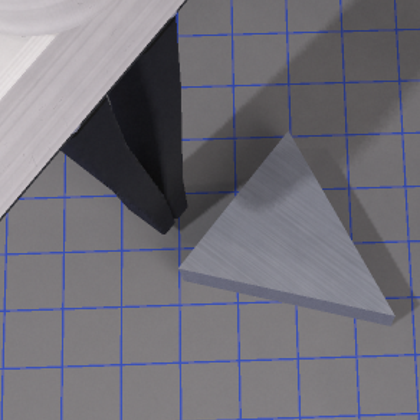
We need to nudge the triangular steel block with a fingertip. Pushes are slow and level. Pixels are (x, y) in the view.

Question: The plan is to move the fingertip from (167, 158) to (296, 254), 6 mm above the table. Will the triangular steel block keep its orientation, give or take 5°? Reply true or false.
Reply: true

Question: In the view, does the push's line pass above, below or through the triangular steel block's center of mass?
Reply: Through it

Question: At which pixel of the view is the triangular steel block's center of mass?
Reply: (287, 244)

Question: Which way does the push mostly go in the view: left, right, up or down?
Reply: right
